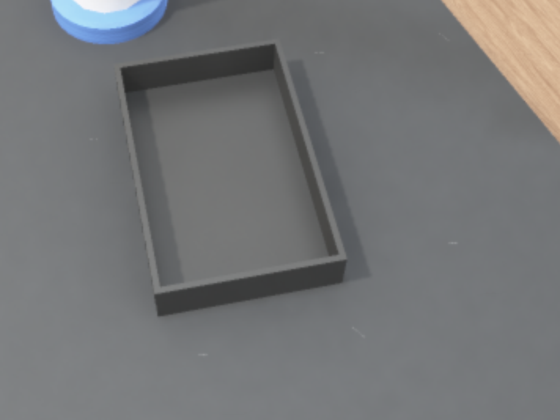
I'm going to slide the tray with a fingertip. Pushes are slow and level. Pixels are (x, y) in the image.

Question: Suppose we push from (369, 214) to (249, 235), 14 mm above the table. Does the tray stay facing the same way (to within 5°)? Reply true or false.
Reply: false

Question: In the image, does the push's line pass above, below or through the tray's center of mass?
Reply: Below it

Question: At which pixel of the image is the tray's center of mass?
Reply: (222, 173)

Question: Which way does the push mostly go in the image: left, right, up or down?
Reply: left
